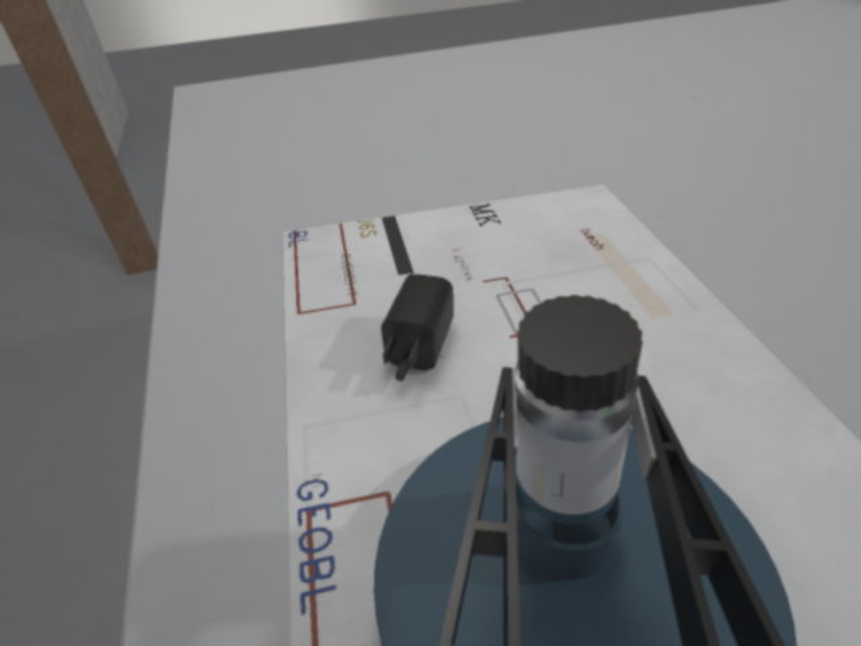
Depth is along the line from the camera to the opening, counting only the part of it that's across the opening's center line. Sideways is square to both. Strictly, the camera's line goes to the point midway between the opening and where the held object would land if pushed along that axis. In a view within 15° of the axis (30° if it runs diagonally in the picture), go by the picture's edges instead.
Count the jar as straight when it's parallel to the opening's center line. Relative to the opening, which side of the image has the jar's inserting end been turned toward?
Right
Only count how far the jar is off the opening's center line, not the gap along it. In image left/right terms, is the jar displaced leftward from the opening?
Yes
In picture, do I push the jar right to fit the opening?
Yes
